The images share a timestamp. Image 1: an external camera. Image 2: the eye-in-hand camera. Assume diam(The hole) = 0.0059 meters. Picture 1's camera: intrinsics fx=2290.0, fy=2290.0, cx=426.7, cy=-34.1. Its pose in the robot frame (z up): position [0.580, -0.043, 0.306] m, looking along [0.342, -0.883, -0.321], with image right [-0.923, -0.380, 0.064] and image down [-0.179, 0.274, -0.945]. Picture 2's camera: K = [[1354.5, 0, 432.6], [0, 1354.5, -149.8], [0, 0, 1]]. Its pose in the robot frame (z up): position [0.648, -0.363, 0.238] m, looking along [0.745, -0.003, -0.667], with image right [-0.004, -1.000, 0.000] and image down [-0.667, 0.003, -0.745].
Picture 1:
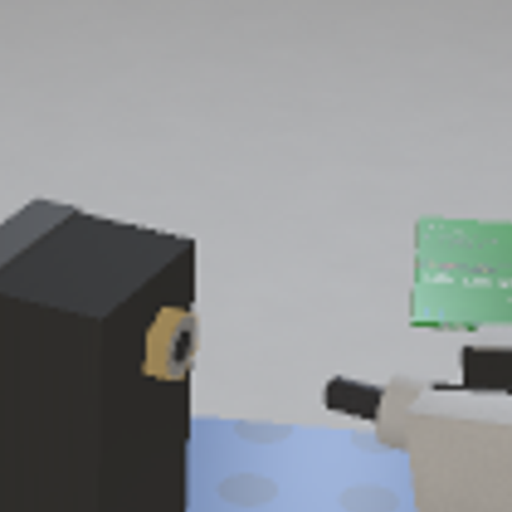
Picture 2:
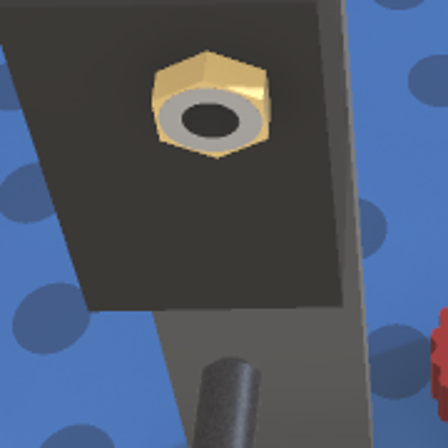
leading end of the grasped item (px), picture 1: (328, 391)
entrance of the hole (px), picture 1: (181, 346)
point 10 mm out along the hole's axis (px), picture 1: (237, 360)
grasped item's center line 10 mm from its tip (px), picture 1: (385, 406)
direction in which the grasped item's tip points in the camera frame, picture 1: [-0.92, -0.18, 0.35]
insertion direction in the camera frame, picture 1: [-0.93, -0.17, 0.33]
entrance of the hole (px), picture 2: (210, 120)
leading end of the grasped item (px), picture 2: (232, 367)
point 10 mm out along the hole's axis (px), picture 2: (200, 205)
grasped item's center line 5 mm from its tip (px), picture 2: (226, 421)
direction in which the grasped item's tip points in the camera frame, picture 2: [0.00, -0.67, 0.75]
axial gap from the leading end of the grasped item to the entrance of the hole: 25 mm
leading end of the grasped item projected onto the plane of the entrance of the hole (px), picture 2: (253, 142)
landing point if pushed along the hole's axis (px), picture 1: (192, 356)

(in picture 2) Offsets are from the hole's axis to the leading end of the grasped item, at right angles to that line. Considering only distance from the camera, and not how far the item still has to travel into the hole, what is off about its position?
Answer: It is too far from the camera

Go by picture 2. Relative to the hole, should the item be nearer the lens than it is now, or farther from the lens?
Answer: Nearer
